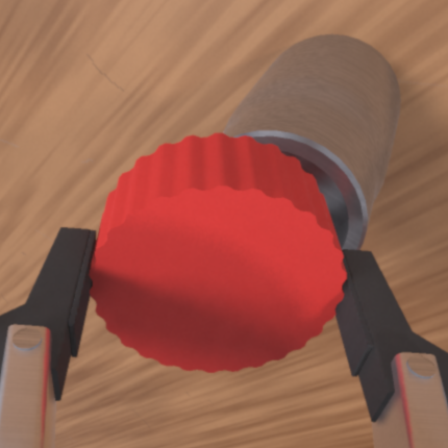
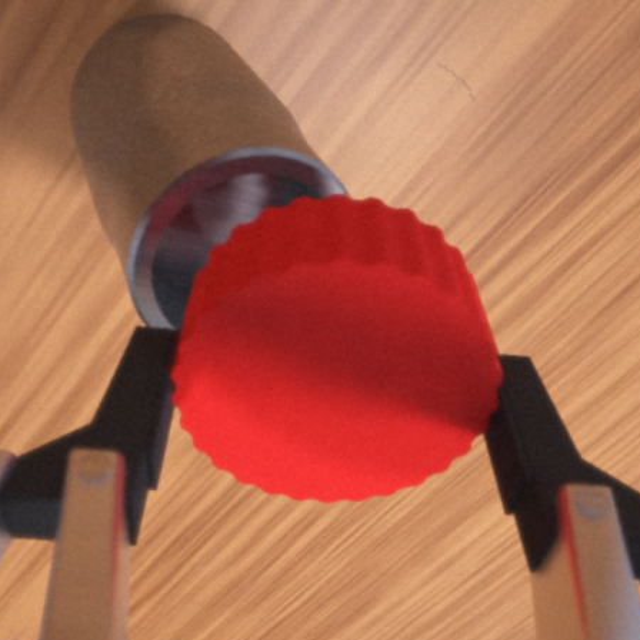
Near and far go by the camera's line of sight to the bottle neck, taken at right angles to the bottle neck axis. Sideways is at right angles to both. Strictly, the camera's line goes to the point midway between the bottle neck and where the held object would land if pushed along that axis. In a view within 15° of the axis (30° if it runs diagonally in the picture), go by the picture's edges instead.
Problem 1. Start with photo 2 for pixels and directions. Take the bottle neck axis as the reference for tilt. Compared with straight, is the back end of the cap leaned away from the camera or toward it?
Toward the camera

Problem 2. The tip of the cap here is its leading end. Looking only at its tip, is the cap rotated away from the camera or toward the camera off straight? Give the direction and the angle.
Away from the camera, 11°

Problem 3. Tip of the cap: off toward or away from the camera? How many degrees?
Away, 11°

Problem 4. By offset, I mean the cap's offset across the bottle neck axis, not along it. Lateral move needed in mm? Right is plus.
-7 mm

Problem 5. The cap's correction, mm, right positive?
-7 mm

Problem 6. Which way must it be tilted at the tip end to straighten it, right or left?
left

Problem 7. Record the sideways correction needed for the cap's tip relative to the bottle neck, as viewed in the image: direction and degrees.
Left, 18°

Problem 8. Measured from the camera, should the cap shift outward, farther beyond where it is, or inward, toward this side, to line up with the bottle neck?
Inward

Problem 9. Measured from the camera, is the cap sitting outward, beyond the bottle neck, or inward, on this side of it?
Outward
